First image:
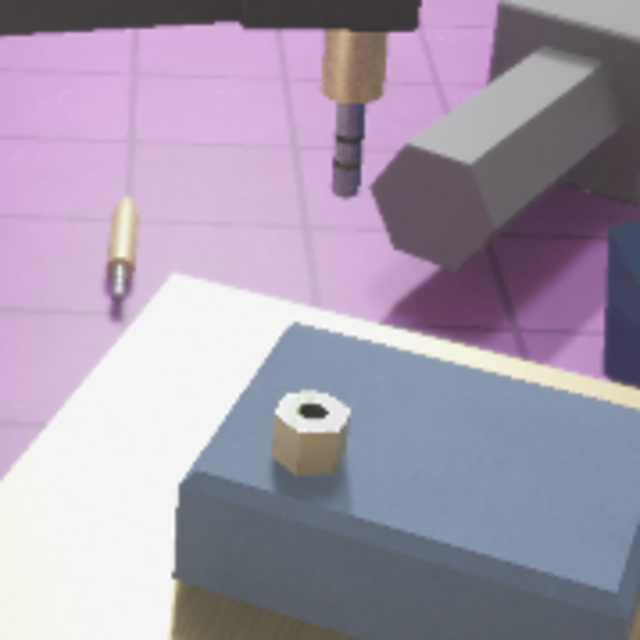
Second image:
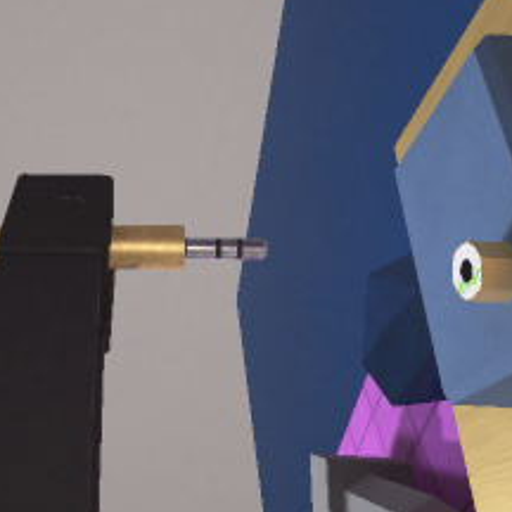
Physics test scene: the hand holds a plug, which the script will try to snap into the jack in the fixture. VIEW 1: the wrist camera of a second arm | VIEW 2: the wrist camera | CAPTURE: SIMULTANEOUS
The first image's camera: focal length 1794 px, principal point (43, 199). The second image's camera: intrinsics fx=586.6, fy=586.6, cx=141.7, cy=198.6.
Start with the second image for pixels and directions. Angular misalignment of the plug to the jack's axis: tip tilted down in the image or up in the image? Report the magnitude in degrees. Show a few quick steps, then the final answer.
Tip at (265, 249)
20 mm back along its center line: (148, 247)
If it were straight, that would be at (148, 244)
The difference has a component of 3.0 px down in the image
At about 5.89 px/mm, that's 3.0 / 5.89 = 0.5 mm
Its back end leans asin(0.5 / 20) = 1° that way, so its tip points up in the image
So: up, 1°
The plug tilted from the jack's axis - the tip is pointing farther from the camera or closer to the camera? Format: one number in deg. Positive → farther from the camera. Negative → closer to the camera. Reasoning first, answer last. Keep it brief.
If it were straight, the plug would be seen about 79° from end-on
It's seen about 78° from end-on
Its back end leans 79 - 78 = 1° closer to the camera, so its tip points farther from the camera
So: 1
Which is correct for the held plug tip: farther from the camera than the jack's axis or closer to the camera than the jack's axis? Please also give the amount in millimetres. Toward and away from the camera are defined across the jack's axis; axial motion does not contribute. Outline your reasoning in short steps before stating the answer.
The second image: tip at (265, 249), jack at (466, 270)
The first image: tip at (345, 194), jack at (312, 412)
Let g be the gap along the axis, d the offset away from the second image's camera, and s the offset downward in the second image
s ≈ -2.2 mm
In the second image it looks 29.8 mm out along the axis: 0.88 g + 0.47 d + 0.01 s = 29.8
In the first image it looks 1.3 mm across the axis (right is positive): 0.67 d - 0.74 s = 1.3
Solving: g = 34.2 mm, d = -0.5 mm
So: closer, 0.5 mm
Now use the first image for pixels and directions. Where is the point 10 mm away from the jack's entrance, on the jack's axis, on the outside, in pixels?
(318, 349)
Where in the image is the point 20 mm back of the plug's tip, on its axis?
(355, 44)
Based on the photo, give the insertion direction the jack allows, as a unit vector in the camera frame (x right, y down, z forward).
[-0.01, 0.88, 0.48]
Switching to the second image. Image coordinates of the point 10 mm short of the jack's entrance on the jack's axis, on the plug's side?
(407, 268)
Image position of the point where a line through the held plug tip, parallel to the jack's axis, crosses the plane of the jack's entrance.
(468, 257)
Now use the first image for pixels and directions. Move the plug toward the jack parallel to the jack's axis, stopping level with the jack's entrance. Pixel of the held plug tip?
(322, 421)
